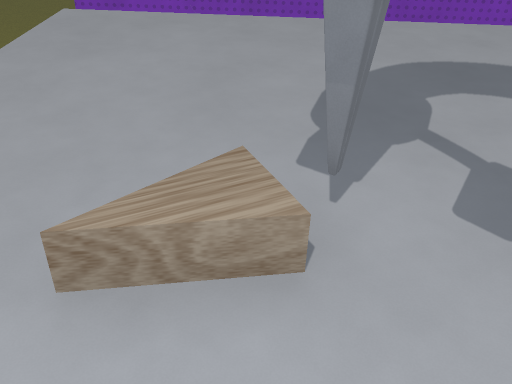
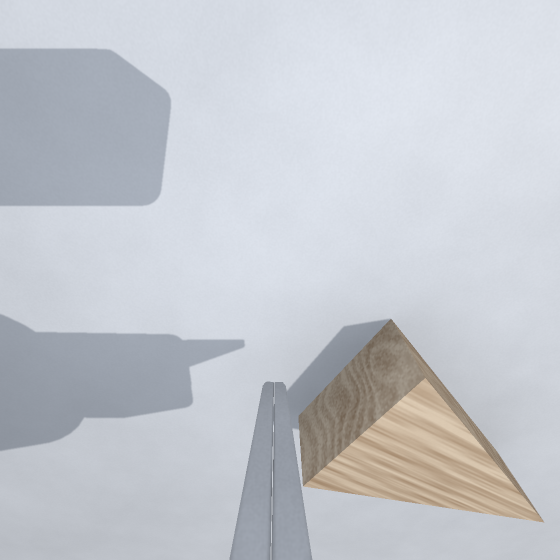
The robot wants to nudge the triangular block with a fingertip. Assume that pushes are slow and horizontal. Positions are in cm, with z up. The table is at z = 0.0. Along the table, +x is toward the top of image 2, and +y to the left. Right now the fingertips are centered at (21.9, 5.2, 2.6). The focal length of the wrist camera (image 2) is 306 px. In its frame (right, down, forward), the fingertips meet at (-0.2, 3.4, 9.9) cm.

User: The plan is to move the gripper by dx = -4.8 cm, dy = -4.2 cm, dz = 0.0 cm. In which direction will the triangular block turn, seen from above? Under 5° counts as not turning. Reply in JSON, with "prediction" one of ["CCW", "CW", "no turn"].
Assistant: {"prediction": "CCW"}

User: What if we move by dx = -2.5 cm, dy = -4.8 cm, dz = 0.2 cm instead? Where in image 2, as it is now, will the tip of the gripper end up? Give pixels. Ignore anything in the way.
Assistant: (410, 441)

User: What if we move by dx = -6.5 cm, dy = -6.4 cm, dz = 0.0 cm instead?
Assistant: (427, 499)

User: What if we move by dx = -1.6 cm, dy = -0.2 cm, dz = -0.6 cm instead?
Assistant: (279, 405)

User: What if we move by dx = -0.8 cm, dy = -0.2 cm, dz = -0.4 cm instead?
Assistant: (279, 392)

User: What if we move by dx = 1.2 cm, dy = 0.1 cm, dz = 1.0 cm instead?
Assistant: (269, 378)

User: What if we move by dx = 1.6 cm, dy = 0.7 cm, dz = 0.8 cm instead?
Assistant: (249, 365)
